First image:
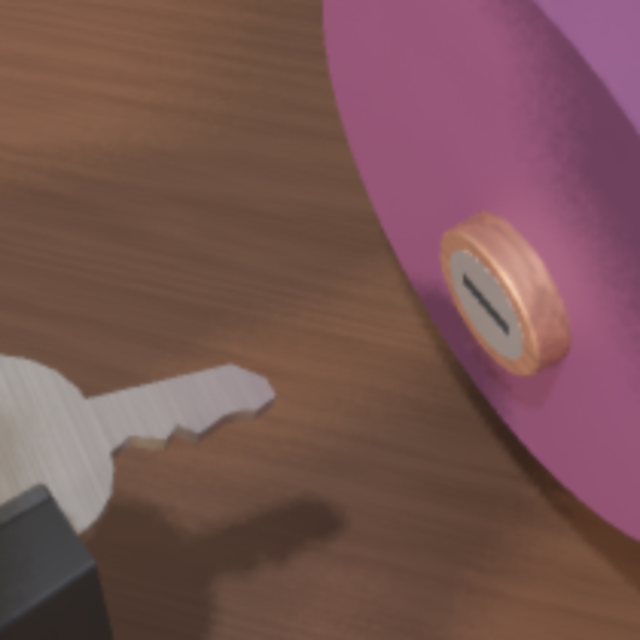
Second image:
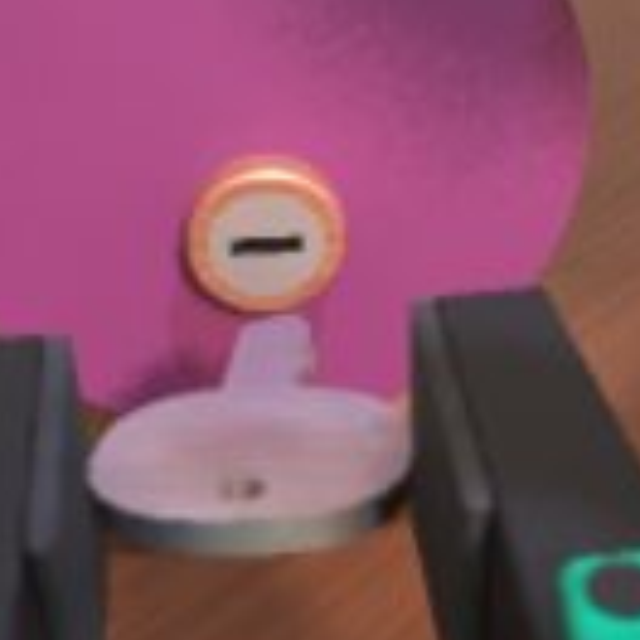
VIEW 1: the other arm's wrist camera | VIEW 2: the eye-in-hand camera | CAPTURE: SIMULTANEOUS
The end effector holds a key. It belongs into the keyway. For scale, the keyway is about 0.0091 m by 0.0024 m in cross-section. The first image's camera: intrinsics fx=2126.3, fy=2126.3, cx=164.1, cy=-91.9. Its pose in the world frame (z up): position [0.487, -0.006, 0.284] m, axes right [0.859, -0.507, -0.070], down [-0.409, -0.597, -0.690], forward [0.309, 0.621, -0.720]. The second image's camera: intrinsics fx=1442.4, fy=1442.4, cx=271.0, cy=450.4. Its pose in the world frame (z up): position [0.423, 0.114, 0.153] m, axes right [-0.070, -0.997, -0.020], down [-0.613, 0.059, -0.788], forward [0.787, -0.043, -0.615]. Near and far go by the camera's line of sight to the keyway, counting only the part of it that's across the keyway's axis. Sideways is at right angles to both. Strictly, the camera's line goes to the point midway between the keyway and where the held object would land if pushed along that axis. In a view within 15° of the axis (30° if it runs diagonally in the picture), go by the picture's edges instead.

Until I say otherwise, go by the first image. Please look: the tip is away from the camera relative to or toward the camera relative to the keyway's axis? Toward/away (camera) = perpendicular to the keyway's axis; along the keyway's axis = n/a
toward
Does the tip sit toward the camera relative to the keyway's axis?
yes
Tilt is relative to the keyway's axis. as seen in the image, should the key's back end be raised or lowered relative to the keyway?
it should be lowered.
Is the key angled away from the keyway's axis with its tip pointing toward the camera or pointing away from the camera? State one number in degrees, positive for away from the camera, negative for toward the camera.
8
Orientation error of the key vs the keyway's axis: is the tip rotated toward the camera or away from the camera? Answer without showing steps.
away
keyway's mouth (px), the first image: x=486, y=304
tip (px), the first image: x=269, y=392
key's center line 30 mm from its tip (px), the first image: x=19, y=454
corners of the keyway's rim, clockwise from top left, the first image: x=463, y=272, x=509, y=326, x=508, y=337, x=463, y=283
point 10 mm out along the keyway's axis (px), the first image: x=417, y=343
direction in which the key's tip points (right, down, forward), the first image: [0.92, -0.14, 0.37]
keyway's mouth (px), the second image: x=266, y=245
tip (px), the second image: x=287, y=324
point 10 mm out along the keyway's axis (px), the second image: x=272, y=287
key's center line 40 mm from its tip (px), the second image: x=245, y=495
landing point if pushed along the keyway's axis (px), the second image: x=267, y=186
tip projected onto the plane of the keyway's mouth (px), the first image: x=490, y=267
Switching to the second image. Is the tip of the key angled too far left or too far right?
Too far right
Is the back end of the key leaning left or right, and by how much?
Left, 8°
